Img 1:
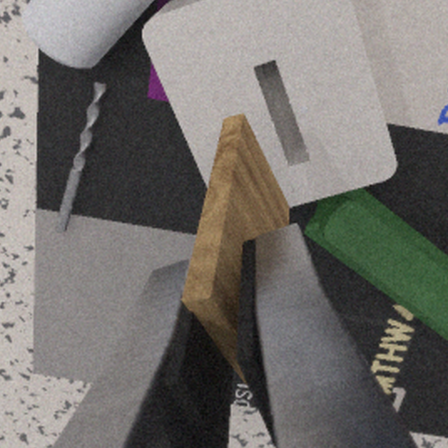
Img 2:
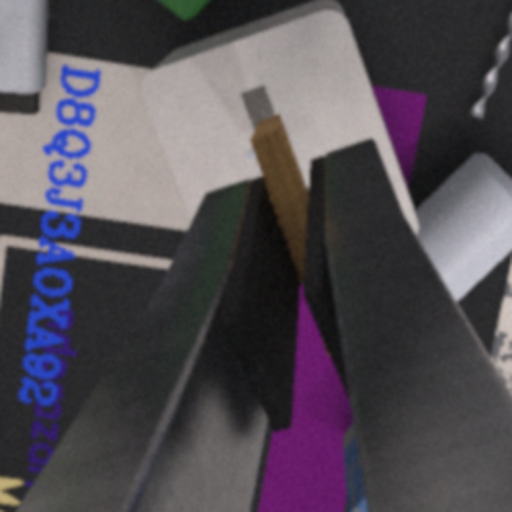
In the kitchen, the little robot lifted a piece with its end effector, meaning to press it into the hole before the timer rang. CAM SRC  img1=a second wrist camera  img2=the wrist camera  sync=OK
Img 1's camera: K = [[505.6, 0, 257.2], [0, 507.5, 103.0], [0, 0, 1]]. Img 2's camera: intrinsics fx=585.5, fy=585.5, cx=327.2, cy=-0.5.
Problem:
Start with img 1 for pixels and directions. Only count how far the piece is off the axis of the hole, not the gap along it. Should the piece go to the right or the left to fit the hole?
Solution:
It should go to the right.
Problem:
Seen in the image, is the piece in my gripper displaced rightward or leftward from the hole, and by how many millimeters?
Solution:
Leftward, 5.8 mm
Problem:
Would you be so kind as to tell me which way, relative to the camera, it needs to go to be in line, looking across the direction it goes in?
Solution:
Toward the camera
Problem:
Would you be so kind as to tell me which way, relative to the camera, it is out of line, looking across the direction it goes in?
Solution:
Away from the camera
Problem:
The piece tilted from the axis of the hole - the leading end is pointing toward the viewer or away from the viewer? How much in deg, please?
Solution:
toward, 15°
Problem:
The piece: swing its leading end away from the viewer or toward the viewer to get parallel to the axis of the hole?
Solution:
away
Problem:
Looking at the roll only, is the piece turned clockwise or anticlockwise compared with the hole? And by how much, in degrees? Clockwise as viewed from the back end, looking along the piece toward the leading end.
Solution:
anticlockwise, 1°
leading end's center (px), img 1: (258, 164)
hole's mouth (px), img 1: (282, 115)
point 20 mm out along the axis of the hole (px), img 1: (283, 148)
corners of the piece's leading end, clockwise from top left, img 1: (223, 117), (244, 112), (289, 206), (271, 209)
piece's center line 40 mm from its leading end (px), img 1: (238, 329)
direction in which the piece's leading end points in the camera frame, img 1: [0.09, -0.59, 0.80]
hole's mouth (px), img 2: (273, 146)
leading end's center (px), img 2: (294, 185)
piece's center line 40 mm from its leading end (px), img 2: (303, 232)
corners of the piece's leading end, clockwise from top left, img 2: (258, 121), (279, 113), (330, 250), (308, 259)
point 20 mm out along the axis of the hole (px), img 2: (268, 179)
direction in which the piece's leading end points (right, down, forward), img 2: [-0.09, 0.14, 0.99]
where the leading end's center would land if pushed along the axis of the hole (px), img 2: (296, 141)
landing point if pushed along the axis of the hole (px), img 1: (261, 120)
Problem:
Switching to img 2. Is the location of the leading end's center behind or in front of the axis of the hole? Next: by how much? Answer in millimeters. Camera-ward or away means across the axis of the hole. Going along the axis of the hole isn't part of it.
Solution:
in front, 2.0 mm
